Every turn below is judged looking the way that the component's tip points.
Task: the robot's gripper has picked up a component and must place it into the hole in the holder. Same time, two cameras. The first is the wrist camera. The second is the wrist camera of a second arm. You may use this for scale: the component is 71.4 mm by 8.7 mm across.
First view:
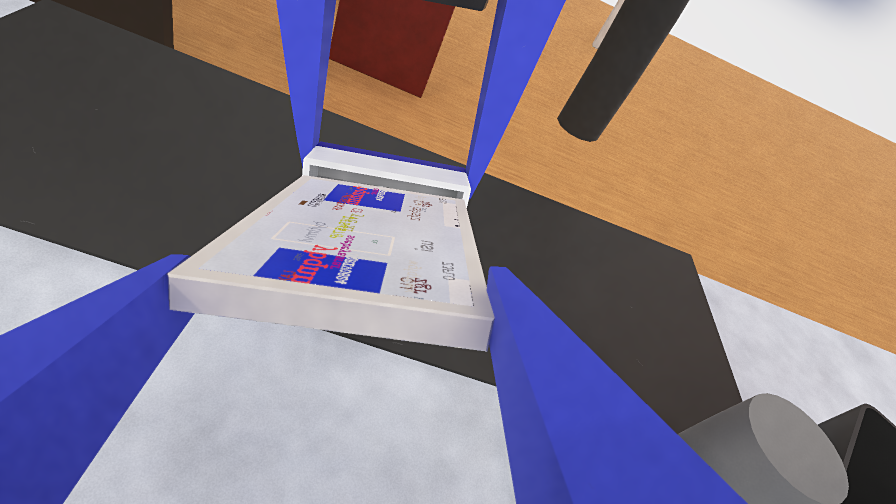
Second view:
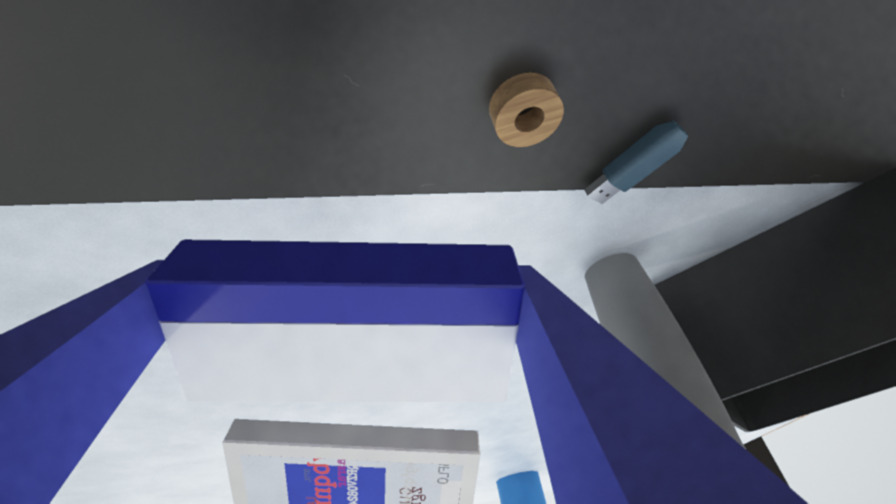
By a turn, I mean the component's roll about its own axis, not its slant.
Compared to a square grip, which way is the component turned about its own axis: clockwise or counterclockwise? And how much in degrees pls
Clockwise, 6°
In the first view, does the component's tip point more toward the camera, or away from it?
Away
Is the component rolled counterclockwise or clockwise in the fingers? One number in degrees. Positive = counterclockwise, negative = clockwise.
-6
